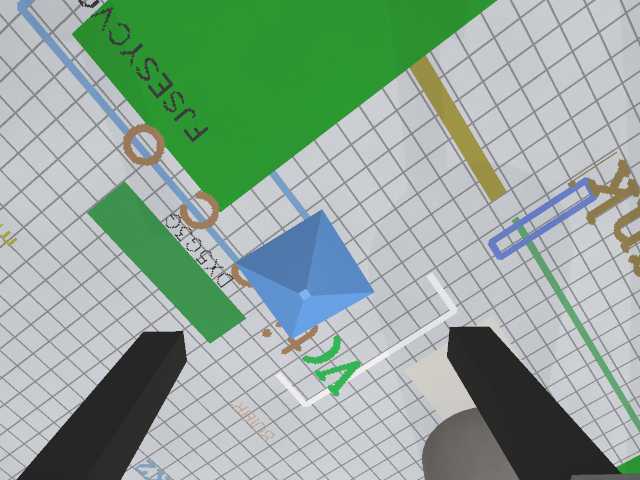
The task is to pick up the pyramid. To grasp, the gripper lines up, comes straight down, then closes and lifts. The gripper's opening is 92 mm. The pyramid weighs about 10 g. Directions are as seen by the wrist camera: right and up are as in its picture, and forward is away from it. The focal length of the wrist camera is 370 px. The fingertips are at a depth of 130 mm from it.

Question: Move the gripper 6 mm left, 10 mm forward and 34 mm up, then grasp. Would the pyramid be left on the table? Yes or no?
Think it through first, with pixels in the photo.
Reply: Open fingertips: (179, 248) and (422, 244)
Their height above the table: 12 mm
Way in: clear.
Between the pads: nothing. They close 2 mm short of it.
Answer: Yes
